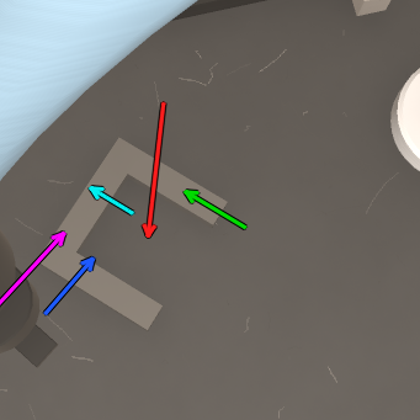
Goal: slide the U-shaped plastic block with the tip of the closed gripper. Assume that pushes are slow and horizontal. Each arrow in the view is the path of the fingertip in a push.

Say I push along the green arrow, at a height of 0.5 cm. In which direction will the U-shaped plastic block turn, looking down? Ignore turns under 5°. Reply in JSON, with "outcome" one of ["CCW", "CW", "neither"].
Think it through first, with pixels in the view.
The push goes from (244, 227) to (186, 192).
In the view, it goes mostly left.
The center of mass is at (121, 226).
The push's line passes above the center of mass.
Pushing left, above the center of mass, turns it counterclockwise.
Answer: {"outcome": "CCW"}
